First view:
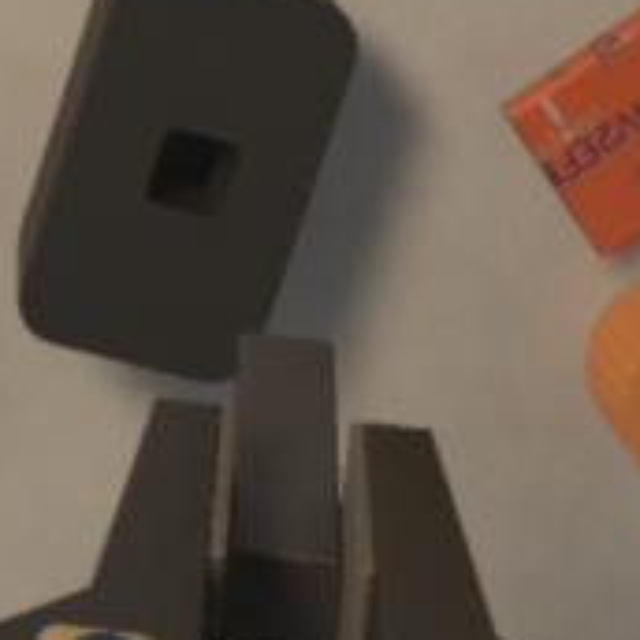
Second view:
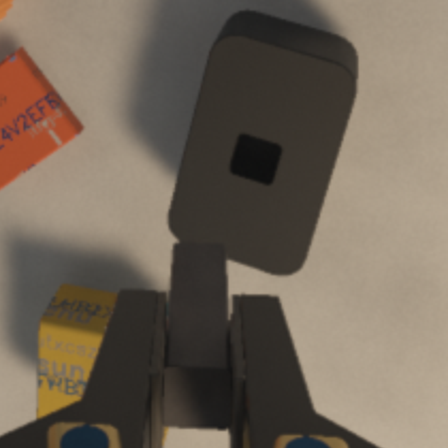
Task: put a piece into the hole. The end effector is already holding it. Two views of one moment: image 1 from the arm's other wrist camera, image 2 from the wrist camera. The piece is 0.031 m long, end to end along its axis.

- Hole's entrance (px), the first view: (193, 173)
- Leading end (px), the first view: (283, 379)
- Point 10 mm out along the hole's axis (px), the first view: (203, 204)
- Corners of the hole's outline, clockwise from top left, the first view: (167, 125), (243, 146), (218, 220), (142, 200)
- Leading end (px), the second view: (199, 267)
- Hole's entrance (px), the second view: (255, 159)
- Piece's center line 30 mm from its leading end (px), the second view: (197, 391)
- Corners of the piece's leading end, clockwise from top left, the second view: (172, 241), (226, 243), (225, 293), (172, 291)
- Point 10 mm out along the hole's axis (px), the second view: (249, 180)
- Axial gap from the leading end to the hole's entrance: 46.1 mm
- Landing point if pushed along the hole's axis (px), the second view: (240, 148)
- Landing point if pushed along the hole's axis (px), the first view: (218, 191)

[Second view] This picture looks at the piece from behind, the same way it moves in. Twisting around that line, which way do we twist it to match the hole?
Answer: Clockwise.

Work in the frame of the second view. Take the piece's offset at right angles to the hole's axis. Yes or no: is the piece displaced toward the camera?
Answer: Yes

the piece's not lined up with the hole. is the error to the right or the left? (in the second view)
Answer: to the left

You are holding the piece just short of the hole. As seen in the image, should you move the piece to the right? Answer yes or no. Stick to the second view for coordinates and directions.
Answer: Yes

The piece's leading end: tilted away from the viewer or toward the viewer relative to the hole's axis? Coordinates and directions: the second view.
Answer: Away

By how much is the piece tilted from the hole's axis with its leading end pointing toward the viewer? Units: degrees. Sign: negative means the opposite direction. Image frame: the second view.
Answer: -5

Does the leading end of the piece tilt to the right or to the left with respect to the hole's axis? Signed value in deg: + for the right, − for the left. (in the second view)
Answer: -9

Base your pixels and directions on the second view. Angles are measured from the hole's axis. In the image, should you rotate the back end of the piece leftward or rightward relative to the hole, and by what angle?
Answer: Leftward, 9°
